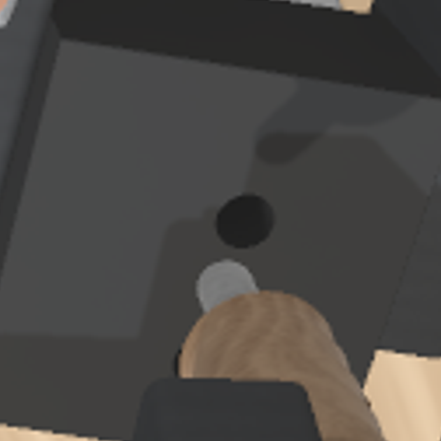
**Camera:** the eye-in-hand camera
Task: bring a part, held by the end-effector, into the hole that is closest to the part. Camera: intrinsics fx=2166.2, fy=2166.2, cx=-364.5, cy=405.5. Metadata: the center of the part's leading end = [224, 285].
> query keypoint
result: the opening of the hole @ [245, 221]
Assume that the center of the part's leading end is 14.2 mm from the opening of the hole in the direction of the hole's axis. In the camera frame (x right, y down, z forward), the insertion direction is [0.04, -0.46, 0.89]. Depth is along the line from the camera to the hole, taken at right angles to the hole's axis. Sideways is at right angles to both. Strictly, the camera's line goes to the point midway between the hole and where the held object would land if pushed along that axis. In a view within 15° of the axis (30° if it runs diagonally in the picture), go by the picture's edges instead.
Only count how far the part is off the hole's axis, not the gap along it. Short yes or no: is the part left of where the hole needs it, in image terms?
Yes

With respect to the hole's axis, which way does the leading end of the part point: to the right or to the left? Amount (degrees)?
1.1° right

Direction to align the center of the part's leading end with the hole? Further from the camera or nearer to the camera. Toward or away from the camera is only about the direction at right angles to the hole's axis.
further

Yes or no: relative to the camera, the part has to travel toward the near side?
No

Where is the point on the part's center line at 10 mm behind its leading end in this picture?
[247, 338]

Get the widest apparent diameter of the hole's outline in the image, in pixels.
61

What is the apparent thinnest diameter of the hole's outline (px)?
52

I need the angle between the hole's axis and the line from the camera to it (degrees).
26.2

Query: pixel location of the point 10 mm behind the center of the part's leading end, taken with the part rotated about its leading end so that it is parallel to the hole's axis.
[250, 338]

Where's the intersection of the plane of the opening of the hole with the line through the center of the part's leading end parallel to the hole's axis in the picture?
[191, 218]
